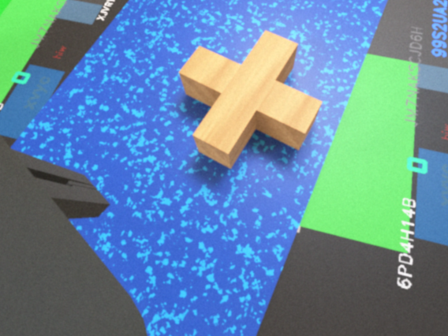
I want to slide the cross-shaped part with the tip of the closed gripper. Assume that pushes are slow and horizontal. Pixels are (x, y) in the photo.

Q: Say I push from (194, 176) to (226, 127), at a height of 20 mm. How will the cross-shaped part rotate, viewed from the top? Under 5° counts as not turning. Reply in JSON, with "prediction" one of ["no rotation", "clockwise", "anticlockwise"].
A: {"prediction": "no rotation"}
